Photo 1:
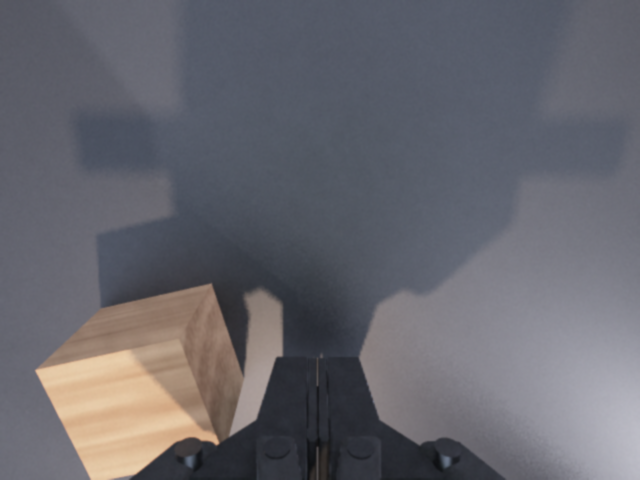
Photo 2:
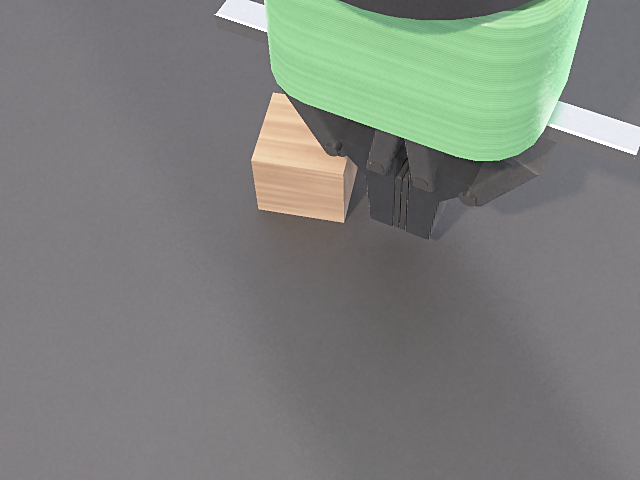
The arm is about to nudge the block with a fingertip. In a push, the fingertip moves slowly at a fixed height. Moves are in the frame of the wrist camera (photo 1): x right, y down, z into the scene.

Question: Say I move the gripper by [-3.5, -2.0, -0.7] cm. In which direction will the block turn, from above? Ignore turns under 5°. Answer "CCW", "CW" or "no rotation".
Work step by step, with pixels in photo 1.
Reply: The push goes from [317, 382] to [171, 307].
In photo 1, it goes mostly left.
The center of mass is at [156, 375]. Projected to the push's height, it's at [161, 367].
The push's line passes above the center of mass.
Pushing left, above the center of mass, turns it counterclockwise.
Answer: CCW
